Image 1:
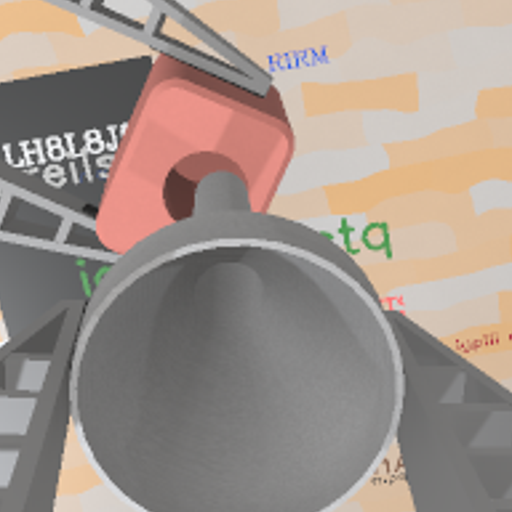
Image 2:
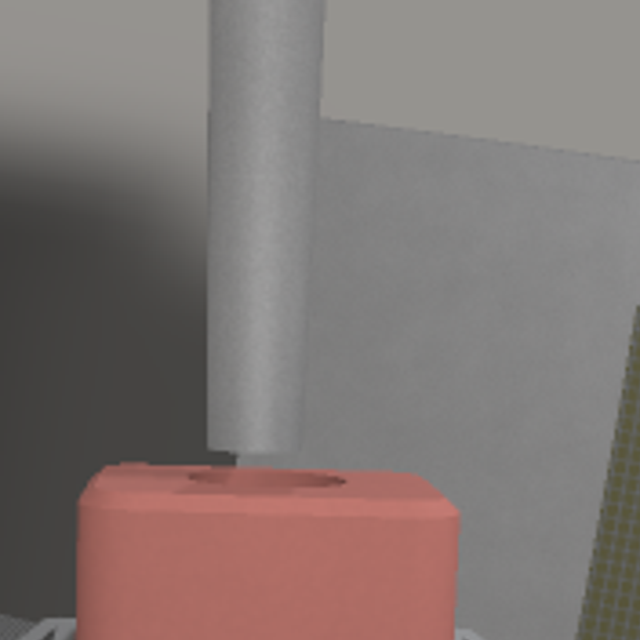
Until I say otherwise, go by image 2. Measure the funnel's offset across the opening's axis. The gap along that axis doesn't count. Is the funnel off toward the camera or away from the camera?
away from the camera
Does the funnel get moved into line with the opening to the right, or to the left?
right
